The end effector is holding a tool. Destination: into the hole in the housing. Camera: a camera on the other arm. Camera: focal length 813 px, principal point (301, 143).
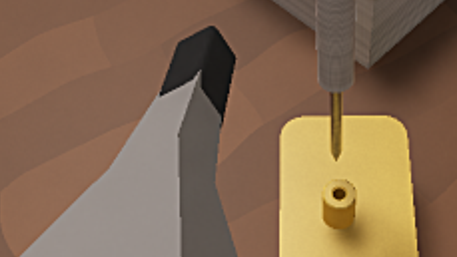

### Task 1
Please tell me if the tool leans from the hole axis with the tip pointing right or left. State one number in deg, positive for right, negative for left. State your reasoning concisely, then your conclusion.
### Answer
Tip at (336, 160)
50 mm back along its center line: (335, 29)
If it were straight, that would be at (340, 46)
The difference has a component of 5.6 px left
At about 4.55 px/mm, that's 5.6 / 4.55 = 1.2 mm
Its back end leans asin(1.2 / 50) = 1° that way, so its tip points right
Answer: +1
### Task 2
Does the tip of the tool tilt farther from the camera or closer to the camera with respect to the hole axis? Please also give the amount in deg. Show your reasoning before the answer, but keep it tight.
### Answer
Tip at (336, 160)
50 mm back along its center line: (335, 29)
If it were straight, that would be at (340, 46)
The difference has a component of 17.6 px farther from the camera
At about 3.57 px/mm, that's 17.6 / 3.57 = 4.9 mm
Its back end leans asin(4.9 / 50) = 6° that way, so its tip points closer to the camera
Answer: closer, 6 degrees
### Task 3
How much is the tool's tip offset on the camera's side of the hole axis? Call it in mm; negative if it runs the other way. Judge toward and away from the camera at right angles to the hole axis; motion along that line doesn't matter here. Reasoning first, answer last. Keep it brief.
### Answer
Tip at (336, 160), hole at (339, 193)
Gap along the axis ≈ 1.7 mm
Pushed straight in, it lands at (336, 163)
Its miss has a component of 29.1 px farther from the camera
Scale that way ≈ 3.25 px/mm
Offset = 29.1 / 3.25 = 9.0 mm
Answer: -9.0
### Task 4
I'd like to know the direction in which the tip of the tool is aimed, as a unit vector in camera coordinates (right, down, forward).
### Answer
[0.04, 0.60, 0.80]
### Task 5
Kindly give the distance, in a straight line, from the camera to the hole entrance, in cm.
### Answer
21.8 cm
